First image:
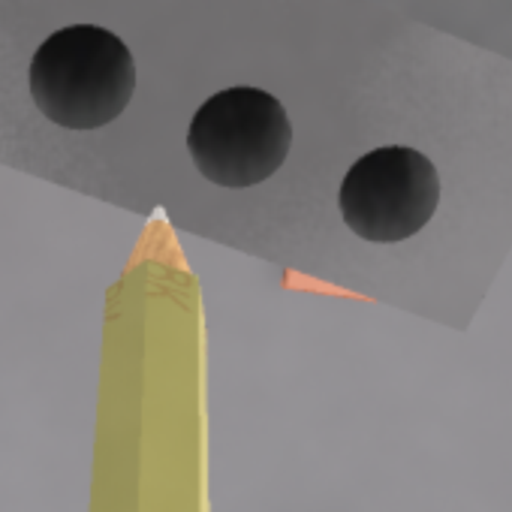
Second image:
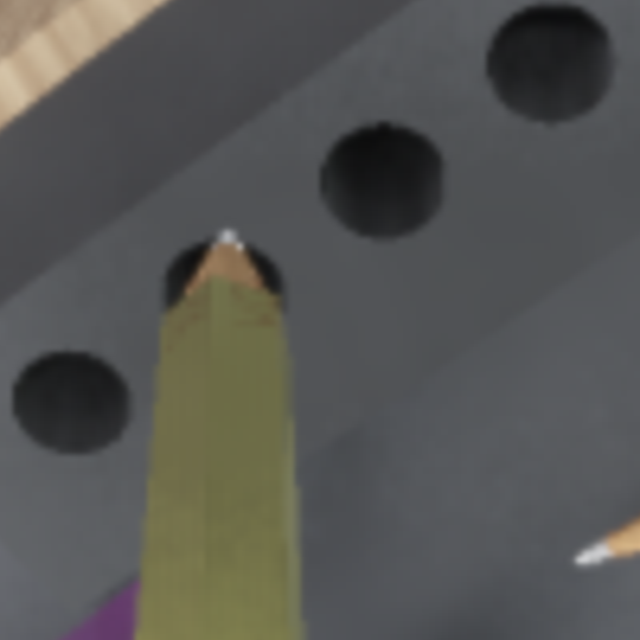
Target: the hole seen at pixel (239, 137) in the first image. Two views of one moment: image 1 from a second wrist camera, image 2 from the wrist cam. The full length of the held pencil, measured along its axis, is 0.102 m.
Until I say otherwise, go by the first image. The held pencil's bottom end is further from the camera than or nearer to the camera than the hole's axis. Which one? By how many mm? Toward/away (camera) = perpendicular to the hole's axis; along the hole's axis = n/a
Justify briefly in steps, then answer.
The first image: leading end at x=158, y=210, hole at x=239, y=137
The second image: leading end at x=227, y=235, hole at x=223, y=295
Let g be the gap along the axis, d the offset away from the first image's camera, and s the offset to the right in the first image
s ≈ -9.8 mm
In the first image it looks 3.5 mm out along the axis: 0.37 g + 0.93 d + 0.06 s = 3.5
In the second image it looks -4.8 mm out along the axis: 0.46 g - 0.08 d + 0.88 s = -4.8
Solving: g = 8.5 mm, d = 1.0 mm
Final answer: 1.0 mm further
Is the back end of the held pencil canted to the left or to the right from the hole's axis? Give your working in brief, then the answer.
Leading end at x=158, y=210
50 mm back along its center line: x=151, y=473
If it were straight, that would be at x=223, y=460
The difference has a component of 73.4 px to the left
At about 12.98 px/mm, that's 73.4 / 12.98 = 5.7 mm
Its back end leans asin(5.7 / 50) = 7° that way, so its leading end points to the right
Final answer: left
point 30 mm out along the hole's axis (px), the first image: x=285, y=257
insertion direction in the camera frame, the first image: [-0.08, -0.56, 0.82]
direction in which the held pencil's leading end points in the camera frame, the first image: [0.04, -0.58, 0.81]
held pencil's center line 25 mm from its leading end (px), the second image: x=225, y=357
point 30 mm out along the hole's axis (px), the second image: x=206, y=483
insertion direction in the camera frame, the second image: [0.04, -0.49, 0.87]
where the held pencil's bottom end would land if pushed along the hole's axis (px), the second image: x=231, y=190
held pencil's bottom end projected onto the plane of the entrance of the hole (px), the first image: x=150, y=178
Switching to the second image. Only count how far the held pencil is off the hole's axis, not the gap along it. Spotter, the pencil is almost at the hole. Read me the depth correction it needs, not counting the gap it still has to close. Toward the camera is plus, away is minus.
-9.9 mm
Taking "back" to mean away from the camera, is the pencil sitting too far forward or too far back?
too far forward
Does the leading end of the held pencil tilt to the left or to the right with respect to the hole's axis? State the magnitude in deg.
1° left
